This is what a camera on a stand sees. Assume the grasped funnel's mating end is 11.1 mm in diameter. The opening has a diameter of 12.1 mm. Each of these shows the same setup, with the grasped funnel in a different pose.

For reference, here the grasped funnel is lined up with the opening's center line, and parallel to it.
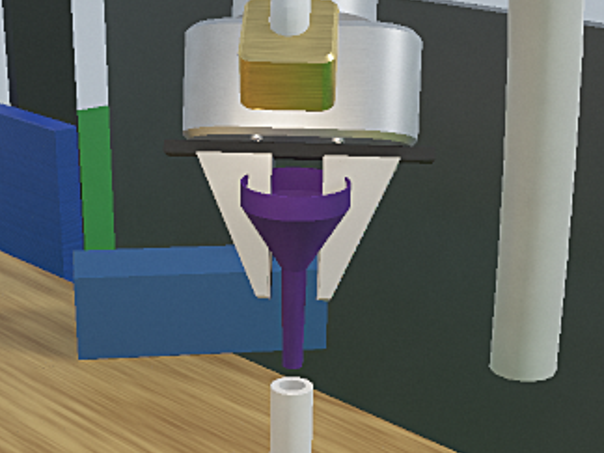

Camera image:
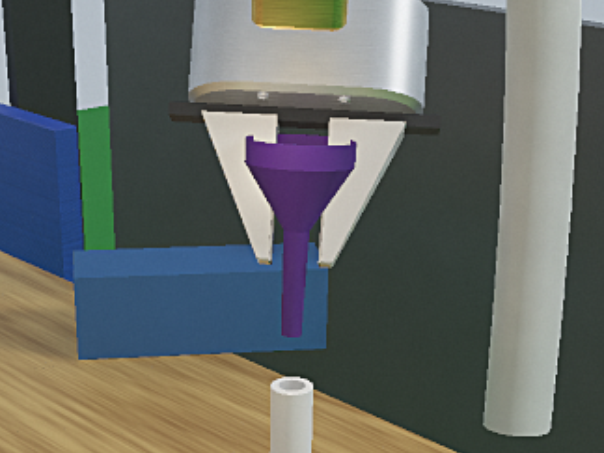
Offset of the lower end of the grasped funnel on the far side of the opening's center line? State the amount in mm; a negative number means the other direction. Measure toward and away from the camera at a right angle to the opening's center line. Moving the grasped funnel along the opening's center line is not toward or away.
-7.4
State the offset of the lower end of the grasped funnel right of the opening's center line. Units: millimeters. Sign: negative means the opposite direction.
-0.7
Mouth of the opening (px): [291, 385]
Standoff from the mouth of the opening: 27.3 mm

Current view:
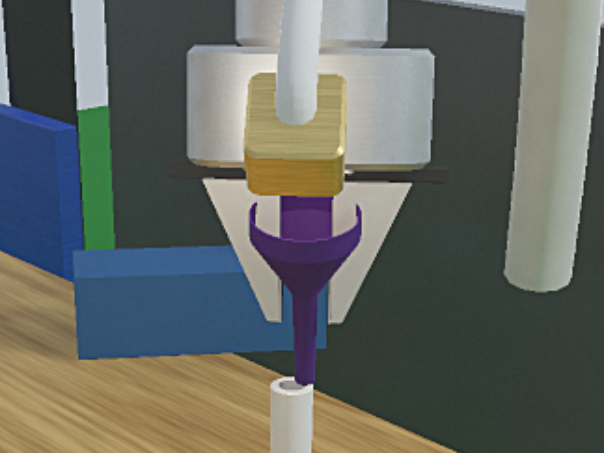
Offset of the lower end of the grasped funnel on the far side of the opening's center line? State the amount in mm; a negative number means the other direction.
-0.2
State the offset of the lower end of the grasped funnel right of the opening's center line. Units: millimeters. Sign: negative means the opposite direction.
5.7
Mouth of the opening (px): [291, 385]
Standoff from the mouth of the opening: 2.9 mm

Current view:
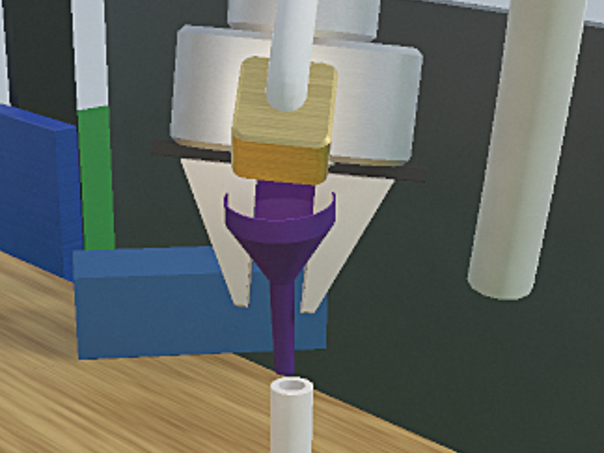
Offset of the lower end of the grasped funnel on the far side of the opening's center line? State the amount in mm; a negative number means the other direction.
2.5
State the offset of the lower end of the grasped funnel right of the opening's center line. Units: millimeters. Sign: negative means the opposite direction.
-3.5
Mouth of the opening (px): [291, 385]
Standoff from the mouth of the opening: 6.0 mm
